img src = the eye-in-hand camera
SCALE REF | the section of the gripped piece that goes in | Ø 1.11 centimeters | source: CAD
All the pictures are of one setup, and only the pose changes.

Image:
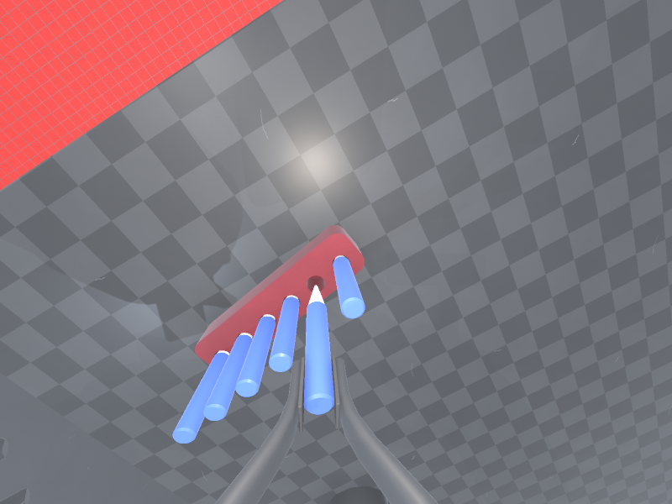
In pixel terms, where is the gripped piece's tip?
(316, 286)
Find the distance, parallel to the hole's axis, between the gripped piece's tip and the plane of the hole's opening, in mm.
8.0 mm

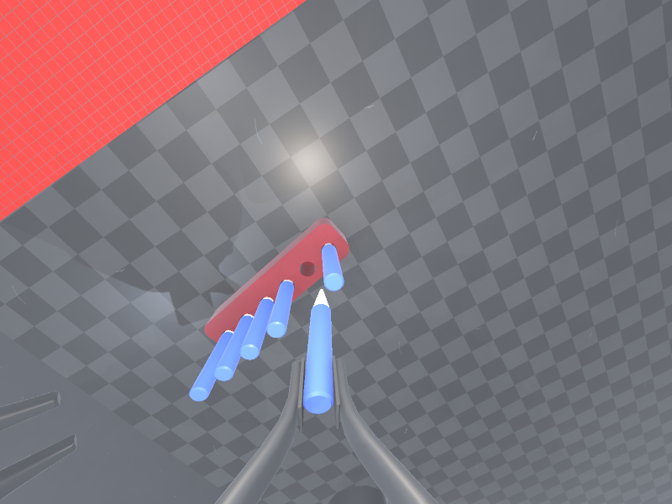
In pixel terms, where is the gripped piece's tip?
(321, 290)
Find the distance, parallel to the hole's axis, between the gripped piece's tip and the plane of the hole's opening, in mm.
35.6 mm

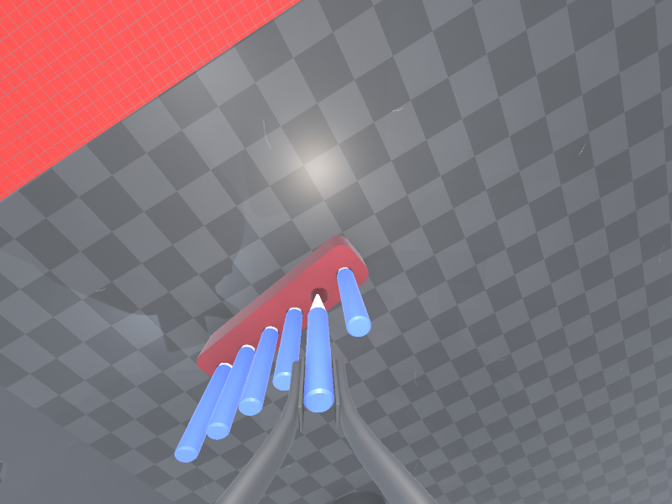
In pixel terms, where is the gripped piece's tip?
(317, 295)
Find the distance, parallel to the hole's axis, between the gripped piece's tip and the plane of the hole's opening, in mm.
2.6 mm

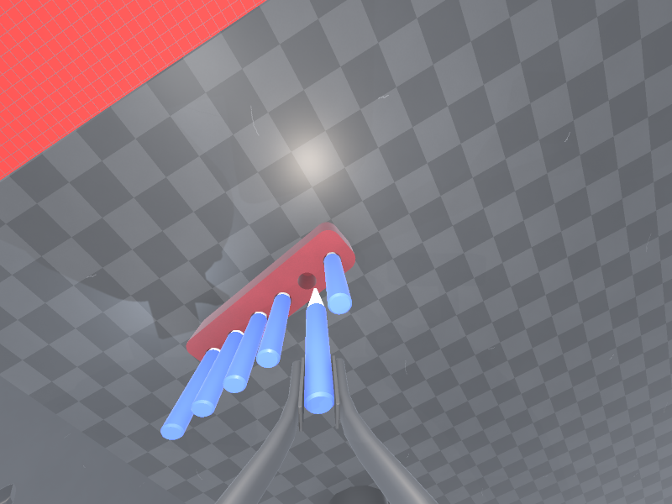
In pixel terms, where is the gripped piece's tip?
(315, 289)
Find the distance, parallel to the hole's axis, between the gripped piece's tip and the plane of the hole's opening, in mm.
9.0 mm

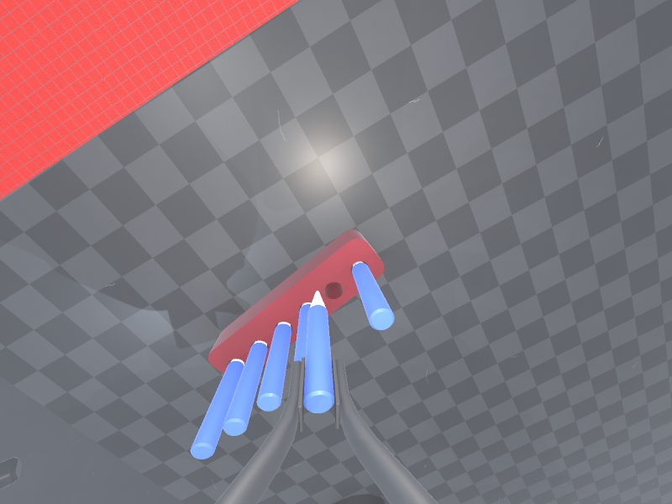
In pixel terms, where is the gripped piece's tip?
(317, 291)
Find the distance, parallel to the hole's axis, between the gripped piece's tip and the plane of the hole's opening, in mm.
0.2 mm

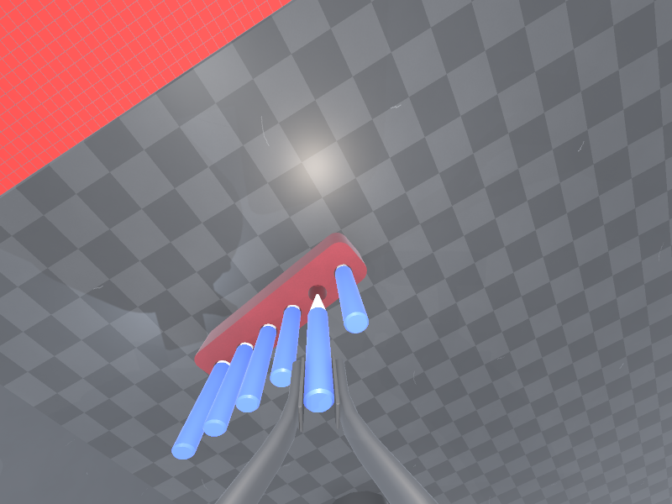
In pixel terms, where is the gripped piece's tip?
(317, 295)
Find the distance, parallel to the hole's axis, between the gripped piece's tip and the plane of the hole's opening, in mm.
3.0 mm

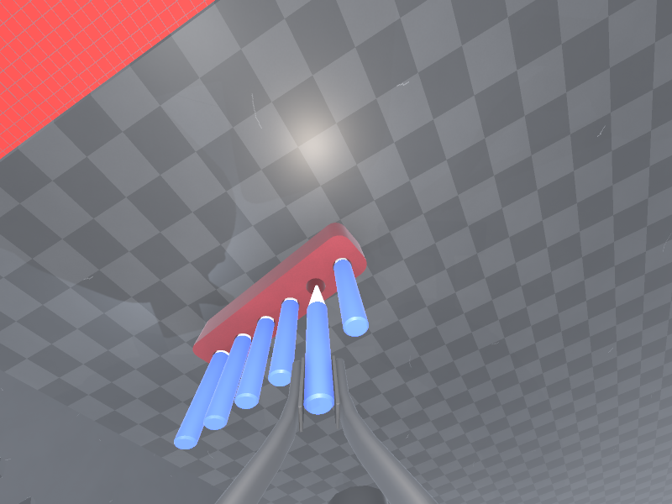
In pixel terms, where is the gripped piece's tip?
(316, 286)
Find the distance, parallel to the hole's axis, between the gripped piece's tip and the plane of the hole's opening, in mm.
1.0 mm
